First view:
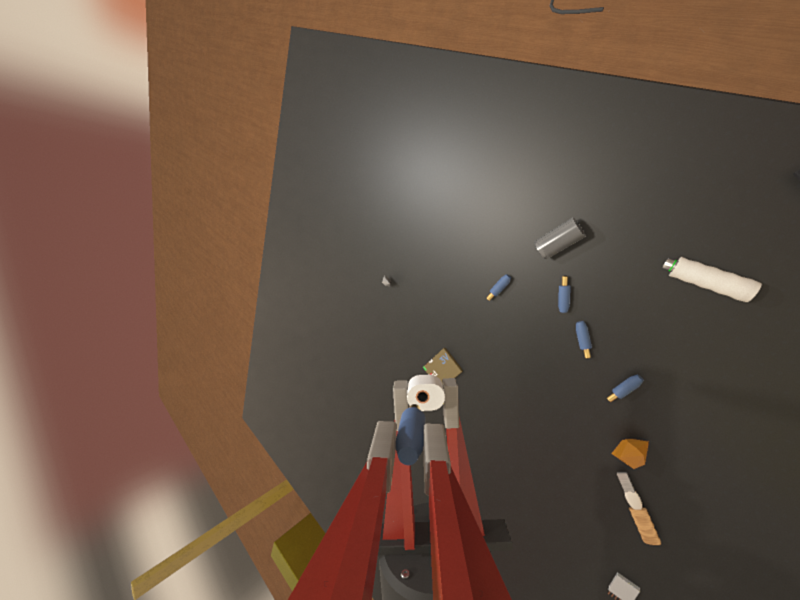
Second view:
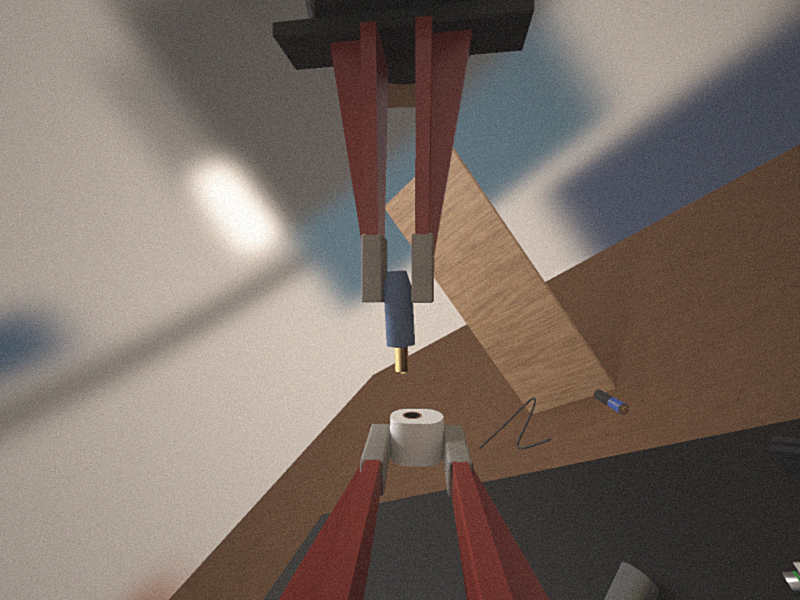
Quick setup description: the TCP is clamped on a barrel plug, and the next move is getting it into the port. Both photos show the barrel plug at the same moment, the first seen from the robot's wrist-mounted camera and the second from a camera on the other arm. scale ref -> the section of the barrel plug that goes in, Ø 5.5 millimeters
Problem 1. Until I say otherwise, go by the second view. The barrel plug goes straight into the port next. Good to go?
No. Tilt the barrel plug's back end 3° right, pivoting on its tip. Shift the barrel plug 4.0 mm right and 1.1 mm towards the camera. Then slide it straight in.
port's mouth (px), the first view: [422, 396]
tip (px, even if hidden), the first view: [414, 408]
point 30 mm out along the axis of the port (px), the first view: [423, 422]
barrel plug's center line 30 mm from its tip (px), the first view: [409, 441]
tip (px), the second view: [402, 372]
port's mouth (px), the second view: [412, 415]
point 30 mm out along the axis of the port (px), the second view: [412, 339]
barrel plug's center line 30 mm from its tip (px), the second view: [398, 296]
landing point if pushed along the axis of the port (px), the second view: [402, 414]
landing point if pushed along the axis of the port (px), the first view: [415, 395]
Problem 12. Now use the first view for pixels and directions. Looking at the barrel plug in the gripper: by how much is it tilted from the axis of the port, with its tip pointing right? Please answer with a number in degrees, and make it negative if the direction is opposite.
3
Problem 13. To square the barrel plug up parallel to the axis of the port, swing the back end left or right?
right
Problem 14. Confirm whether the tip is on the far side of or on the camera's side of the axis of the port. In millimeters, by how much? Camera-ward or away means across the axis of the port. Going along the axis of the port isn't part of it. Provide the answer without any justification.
camera's side, 0.7 mm
